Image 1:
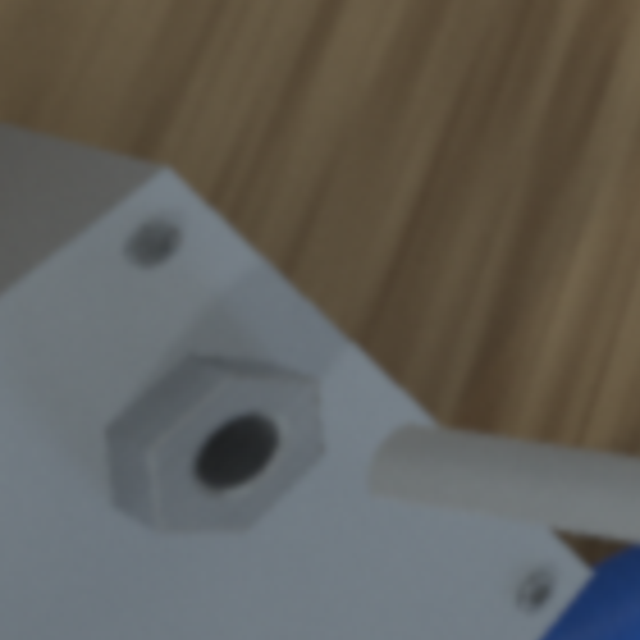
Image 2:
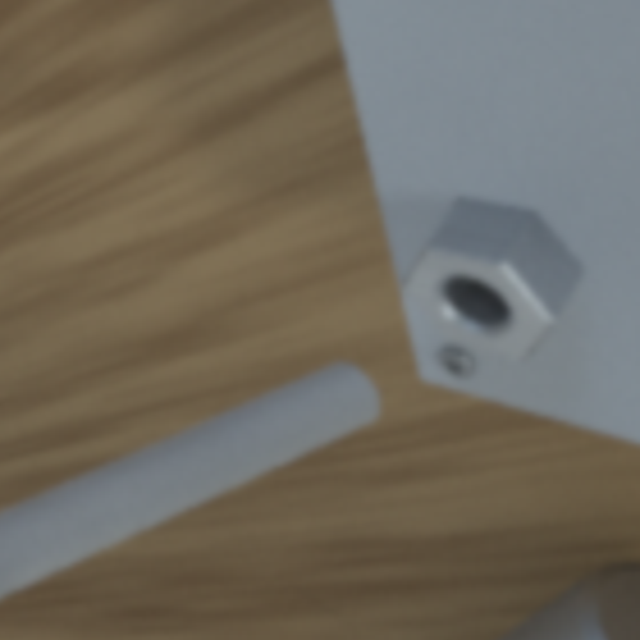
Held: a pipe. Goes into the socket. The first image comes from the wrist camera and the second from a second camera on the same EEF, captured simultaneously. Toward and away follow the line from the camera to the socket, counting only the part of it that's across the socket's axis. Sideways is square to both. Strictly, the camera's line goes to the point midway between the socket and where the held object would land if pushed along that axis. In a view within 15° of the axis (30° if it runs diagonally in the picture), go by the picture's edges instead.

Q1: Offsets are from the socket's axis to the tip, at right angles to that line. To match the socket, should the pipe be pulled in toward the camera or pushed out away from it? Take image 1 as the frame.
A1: Pulled in
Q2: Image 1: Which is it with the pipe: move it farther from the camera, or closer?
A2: Move it closer to the camera, 2.6 mm.
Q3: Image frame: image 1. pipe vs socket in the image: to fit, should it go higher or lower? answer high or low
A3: low
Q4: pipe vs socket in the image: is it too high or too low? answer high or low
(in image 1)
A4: high
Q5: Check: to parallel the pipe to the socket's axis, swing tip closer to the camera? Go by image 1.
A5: no
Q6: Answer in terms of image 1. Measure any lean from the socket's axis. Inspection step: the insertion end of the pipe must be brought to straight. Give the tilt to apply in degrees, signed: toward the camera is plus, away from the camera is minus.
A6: -18°
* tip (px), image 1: (397, 461)
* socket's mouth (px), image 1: (241, 453)
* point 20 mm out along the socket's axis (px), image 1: (335, 498)
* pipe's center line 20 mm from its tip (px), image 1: (573, 489)
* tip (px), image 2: (353, 392)
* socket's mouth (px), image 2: (473, 304)
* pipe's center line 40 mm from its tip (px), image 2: (83, 516)
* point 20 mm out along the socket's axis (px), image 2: (405, 413)
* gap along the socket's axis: 20.8 mm
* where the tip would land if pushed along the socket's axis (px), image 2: (426, 283)
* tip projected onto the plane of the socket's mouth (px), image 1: (298, 418)
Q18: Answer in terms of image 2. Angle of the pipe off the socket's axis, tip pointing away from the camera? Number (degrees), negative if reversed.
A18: +7
